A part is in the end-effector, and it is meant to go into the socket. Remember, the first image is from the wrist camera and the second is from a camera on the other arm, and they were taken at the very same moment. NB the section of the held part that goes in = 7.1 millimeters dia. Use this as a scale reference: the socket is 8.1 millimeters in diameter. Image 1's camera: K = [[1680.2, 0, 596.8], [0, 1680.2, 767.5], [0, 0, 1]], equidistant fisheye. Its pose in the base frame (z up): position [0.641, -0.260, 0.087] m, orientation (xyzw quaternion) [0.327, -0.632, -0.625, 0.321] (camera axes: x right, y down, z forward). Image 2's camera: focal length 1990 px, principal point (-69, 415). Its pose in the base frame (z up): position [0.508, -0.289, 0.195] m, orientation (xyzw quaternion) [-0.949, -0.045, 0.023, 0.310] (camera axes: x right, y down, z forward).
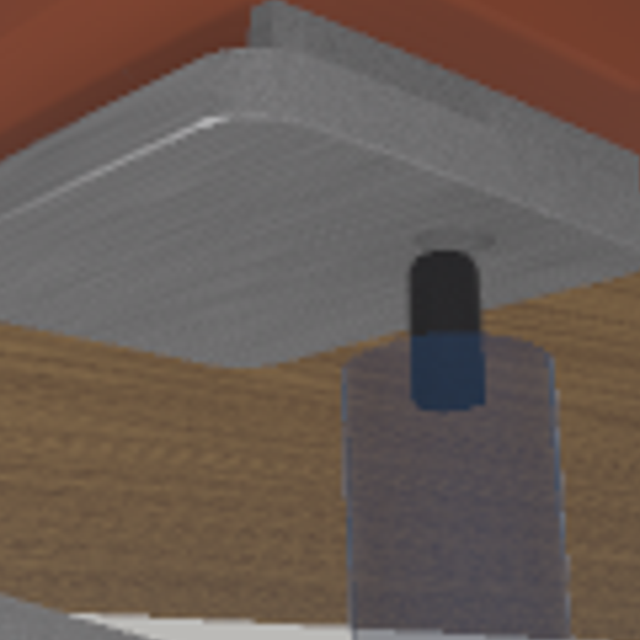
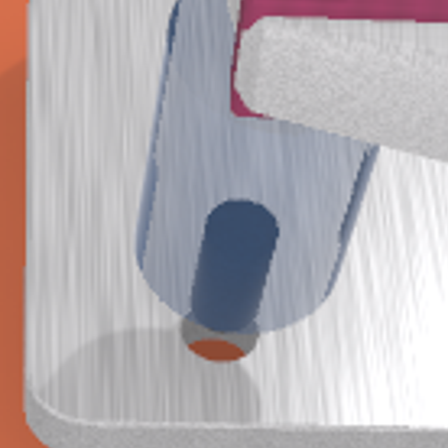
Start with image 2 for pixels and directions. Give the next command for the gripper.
Swing the part's tail end 2° left and 6° farther from the camera, pivoting on its tip. Move the part 1 mm closer to the camera. Then guide it straight in.
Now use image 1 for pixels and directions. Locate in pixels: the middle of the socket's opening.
(453, 240)
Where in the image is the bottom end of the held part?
(442, 261)
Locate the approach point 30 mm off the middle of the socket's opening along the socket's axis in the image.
(448, 544)
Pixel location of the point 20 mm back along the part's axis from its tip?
(451, 456)
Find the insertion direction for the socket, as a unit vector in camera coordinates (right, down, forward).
[0.00, -1.00, 0.01]
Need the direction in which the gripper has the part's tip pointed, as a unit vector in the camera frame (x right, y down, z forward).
[-0.07, -0.99, 0.10]
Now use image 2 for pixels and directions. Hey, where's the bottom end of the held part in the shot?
(222, 309)
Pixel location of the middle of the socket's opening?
(219, 331)
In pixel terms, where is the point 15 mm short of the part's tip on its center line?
(242, 224)
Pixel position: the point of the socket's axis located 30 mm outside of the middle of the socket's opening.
(252, 125)
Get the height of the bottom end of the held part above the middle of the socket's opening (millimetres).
2
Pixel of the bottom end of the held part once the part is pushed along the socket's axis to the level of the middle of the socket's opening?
(220, 321)
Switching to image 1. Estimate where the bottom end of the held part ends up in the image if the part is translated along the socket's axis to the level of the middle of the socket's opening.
(443, 243)
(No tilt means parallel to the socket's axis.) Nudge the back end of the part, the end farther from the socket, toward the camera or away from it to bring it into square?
Away from it
